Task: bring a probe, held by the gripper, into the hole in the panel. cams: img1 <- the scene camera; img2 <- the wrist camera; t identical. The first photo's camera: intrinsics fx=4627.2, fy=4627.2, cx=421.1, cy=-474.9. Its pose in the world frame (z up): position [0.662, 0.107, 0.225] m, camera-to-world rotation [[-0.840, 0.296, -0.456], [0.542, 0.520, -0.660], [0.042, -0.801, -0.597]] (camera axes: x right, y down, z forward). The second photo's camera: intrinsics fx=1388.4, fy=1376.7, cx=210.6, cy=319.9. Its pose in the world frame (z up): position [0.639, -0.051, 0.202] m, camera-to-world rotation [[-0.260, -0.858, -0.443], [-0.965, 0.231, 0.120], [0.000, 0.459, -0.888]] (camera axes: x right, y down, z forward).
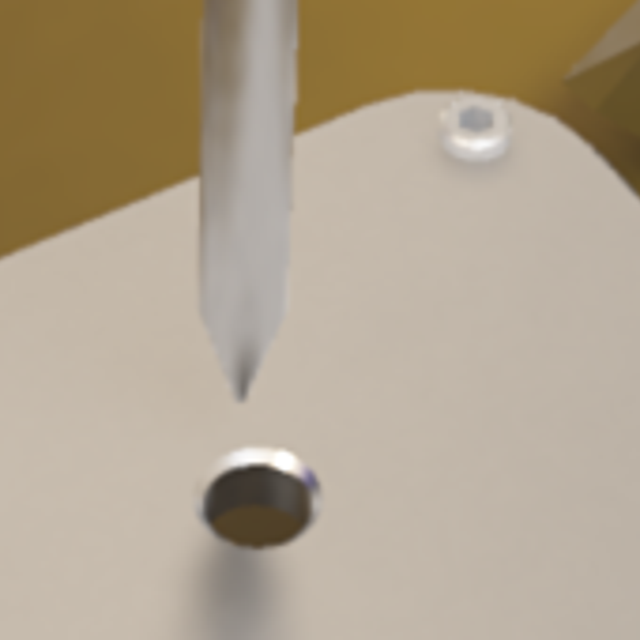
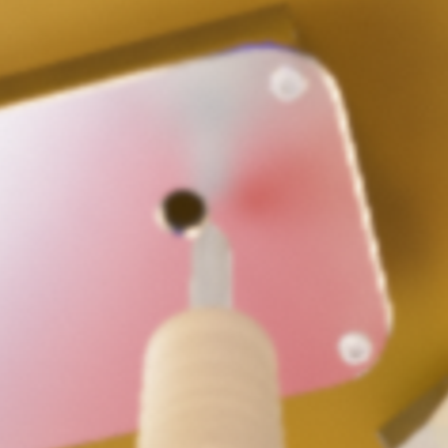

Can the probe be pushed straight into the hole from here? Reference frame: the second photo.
No. Shift the probe 3 mm left. Then guide it straight in.
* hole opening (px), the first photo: [258, 498]
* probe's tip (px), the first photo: [239, 397]
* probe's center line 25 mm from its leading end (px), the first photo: [249, 44]
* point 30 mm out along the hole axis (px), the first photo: [270, 76]
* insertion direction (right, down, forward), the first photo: [-0.04, 0.80, 0.60]
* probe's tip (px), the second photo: [211, 224]
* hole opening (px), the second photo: [183, 212]
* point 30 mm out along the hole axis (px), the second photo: [178, 321]
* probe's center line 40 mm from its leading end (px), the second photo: [211, 386]
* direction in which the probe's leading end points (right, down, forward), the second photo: [0.00, -0.46, 0.89]
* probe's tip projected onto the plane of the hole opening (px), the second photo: [211, 212]
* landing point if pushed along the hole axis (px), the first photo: [238, 450]
